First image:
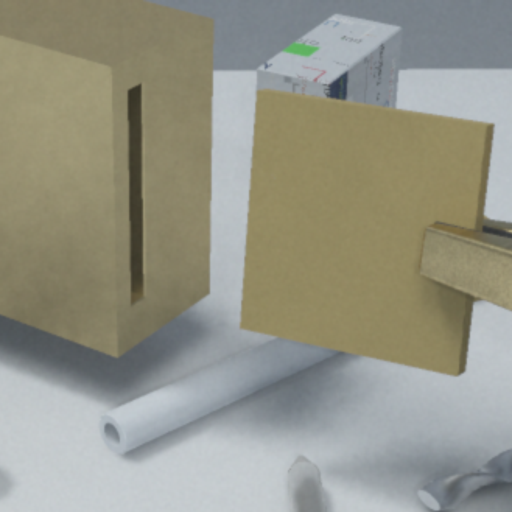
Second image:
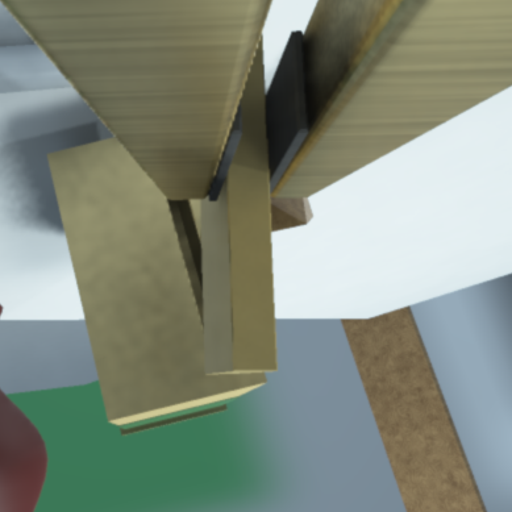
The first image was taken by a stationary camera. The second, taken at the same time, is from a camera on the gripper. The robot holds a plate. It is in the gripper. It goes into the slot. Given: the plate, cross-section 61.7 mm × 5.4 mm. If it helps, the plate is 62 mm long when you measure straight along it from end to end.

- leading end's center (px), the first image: (252, 210)
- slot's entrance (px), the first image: (137, 198)
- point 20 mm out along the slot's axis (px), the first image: (199, 218)
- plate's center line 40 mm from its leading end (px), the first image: (393, 237)
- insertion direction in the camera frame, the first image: [-0.86, -0.31, 0.39]
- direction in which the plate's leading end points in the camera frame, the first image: [-0.89, -0.22, 0.40]
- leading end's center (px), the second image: (213, 240)
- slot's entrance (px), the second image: (194, 258)
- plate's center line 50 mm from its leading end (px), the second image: (236, 163)
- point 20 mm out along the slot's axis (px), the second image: (200, 236)
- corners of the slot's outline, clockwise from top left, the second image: (158, 167), (177, 162), (234, 358), (213, 364)
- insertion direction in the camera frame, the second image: [0.07, 0.24, 0.97]
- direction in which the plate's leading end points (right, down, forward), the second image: [0.10, 0.14, 0.98]
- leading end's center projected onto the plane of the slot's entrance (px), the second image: (200, 280)
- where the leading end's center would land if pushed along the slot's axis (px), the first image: (137, 174)

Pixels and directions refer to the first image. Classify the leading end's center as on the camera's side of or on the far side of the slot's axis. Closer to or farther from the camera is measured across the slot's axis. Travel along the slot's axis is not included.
camera's side

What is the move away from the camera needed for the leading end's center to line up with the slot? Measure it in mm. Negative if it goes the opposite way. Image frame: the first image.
3.3

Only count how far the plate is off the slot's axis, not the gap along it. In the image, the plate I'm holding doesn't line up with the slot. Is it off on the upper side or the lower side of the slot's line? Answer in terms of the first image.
upper

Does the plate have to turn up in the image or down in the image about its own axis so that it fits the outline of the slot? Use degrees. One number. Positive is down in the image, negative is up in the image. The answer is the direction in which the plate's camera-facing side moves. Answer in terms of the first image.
13.6

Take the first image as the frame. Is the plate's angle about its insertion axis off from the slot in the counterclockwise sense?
No.

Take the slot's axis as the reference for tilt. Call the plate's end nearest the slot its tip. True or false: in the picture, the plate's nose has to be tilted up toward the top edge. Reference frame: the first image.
True

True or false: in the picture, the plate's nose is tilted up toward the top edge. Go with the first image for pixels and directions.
False

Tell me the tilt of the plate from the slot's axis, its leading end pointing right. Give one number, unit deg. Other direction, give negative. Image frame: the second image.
0.4
